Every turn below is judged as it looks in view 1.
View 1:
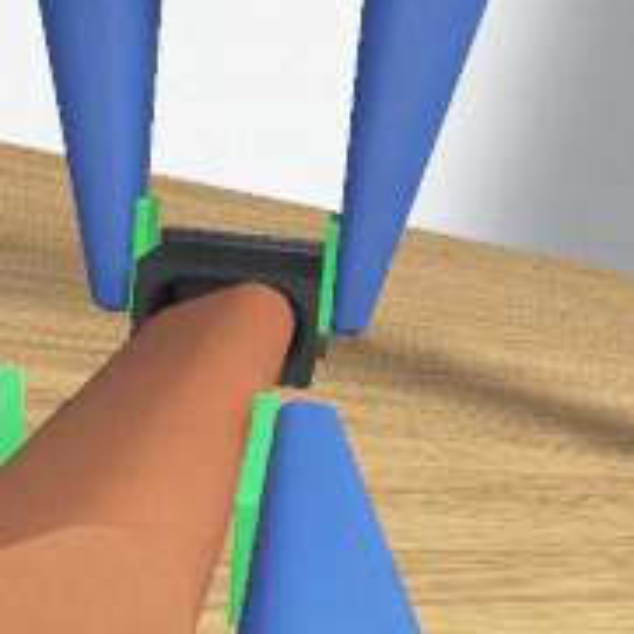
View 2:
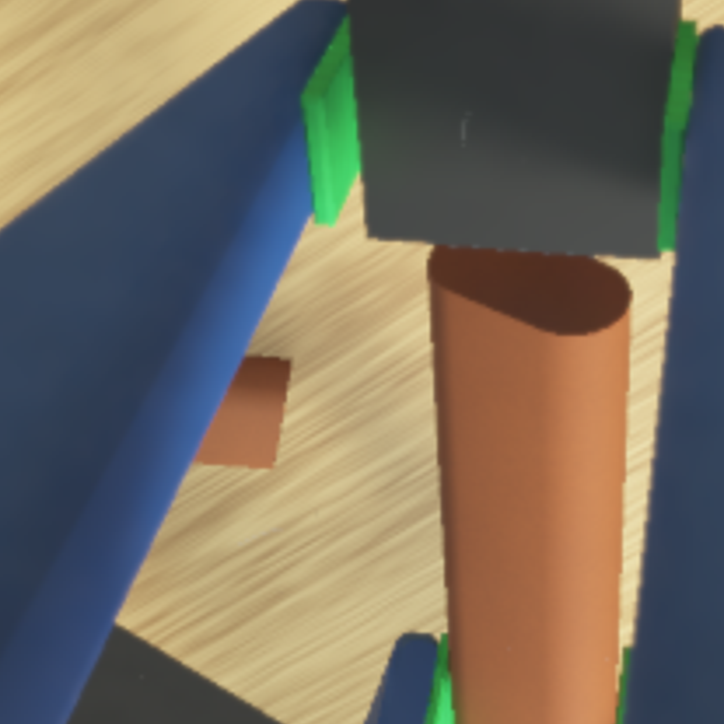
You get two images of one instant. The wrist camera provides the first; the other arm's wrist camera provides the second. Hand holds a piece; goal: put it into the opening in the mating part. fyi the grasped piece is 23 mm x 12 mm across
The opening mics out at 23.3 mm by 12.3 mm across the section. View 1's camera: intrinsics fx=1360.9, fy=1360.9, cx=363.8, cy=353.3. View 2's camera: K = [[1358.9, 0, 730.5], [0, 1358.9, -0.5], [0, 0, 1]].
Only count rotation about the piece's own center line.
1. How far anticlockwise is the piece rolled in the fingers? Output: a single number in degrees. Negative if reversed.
25
